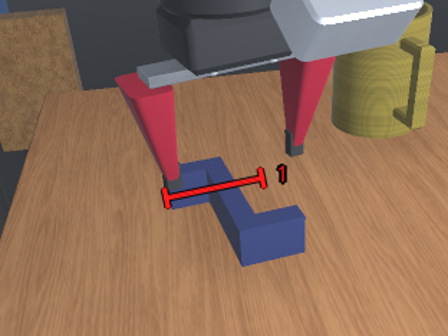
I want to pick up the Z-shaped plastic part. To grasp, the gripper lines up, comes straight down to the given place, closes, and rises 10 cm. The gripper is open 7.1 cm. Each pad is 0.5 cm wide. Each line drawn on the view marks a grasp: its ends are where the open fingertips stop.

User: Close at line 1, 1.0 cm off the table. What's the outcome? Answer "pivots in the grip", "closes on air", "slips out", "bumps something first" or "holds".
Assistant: holds
